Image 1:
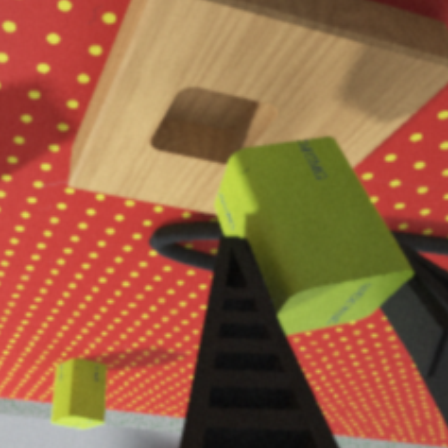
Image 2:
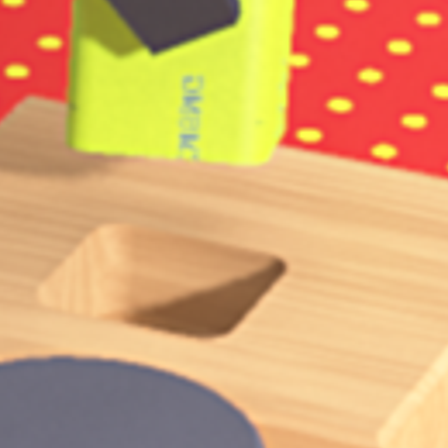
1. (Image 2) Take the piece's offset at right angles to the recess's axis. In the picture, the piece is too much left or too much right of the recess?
Too much right

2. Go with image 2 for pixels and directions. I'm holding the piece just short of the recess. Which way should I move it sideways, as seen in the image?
Left.

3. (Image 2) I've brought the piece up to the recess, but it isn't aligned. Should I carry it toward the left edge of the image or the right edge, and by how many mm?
The left edge, 0.7 mm

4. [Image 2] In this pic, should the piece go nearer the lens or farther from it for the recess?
Nearer

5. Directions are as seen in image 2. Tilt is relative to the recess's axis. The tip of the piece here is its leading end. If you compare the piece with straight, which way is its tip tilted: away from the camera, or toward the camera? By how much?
Toward the camera, 13 degrees

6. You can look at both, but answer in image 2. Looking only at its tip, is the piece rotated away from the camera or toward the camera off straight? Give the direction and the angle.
Toward the camera, 13°
